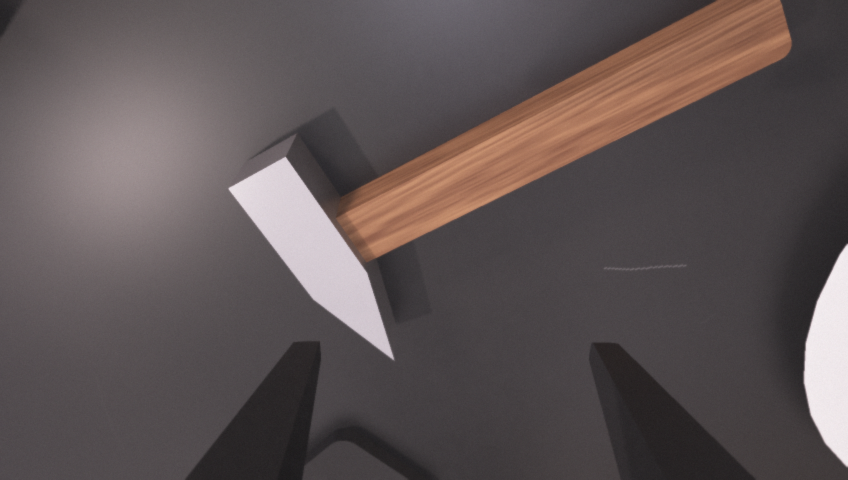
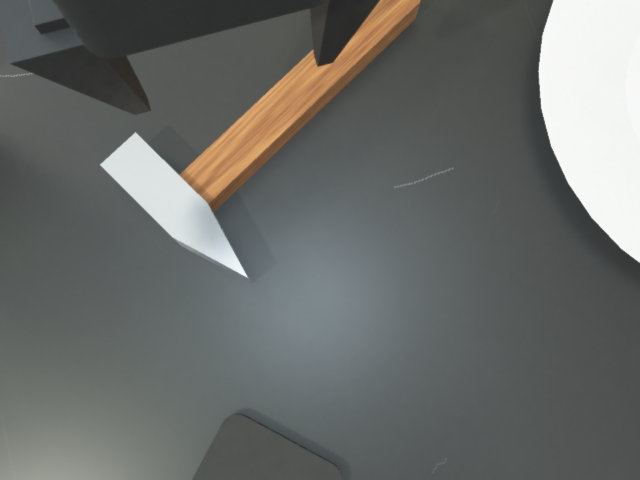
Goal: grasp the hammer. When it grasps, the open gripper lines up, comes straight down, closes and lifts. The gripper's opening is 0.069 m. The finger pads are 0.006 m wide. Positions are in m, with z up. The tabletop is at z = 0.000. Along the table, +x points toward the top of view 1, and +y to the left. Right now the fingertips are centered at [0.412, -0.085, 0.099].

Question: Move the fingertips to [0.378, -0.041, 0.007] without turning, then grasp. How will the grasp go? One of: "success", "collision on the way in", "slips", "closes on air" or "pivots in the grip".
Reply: success
